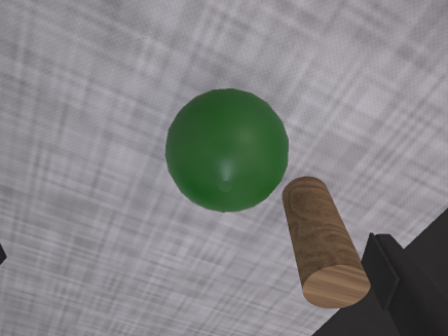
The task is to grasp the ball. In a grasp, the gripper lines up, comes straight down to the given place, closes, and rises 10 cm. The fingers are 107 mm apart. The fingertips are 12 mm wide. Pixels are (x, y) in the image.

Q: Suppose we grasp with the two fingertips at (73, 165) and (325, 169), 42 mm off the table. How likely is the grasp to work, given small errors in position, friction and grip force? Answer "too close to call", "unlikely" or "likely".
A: too close to call
